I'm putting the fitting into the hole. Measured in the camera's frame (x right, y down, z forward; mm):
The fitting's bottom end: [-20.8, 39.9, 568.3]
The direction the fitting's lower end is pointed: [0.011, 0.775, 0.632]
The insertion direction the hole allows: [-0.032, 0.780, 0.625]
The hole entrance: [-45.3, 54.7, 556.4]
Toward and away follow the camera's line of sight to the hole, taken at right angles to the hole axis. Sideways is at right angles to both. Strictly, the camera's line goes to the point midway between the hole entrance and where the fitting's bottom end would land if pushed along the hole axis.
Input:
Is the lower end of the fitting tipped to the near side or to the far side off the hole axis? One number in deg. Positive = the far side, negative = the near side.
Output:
0
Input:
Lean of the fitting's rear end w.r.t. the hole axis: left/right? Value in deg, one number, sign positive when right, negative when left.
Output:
-3
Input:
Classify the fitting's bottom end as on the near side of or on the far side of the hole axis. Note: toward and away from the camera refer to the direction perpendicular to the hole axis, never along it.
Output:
far side
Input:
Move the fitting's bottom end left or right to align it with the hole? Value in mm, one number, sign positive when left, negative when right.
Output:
25.2
